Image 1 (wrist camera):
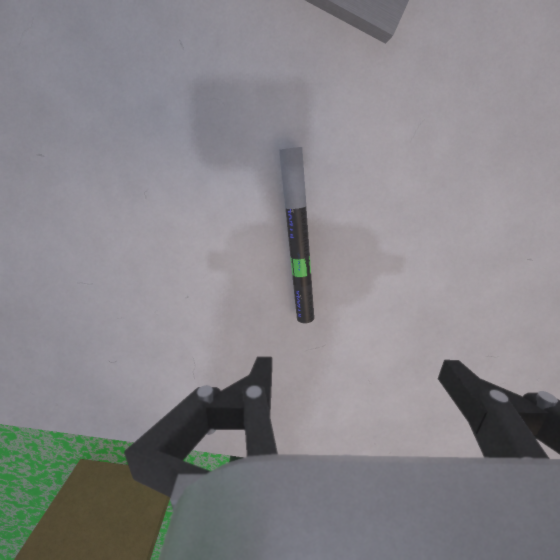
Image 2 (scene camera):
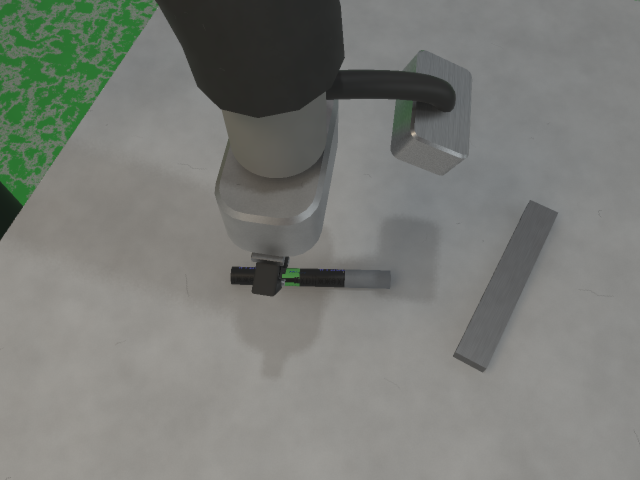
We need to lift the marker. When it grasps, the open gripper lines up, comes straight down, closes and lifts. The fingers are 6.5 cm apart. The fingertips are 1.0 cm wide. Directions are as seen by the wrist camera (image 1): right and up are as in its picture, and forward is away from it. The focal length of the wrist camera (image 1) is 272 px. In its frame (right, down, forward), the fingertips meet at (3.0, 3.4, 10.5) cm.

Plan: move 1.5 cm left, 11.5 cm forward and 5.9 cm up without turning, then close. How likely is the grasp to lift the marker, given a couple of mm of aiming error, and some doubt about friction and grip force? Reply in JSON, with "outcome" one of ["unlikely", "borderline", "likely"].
{"outcome": "likely"}

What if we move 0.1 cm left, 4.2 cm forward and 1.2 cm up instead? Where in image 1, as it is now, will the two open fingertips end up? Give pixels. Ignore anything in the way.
(272, 320) and (393, 322)

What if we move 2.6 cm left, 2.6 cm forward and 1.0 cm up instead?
(219, 328) and (354, 330)
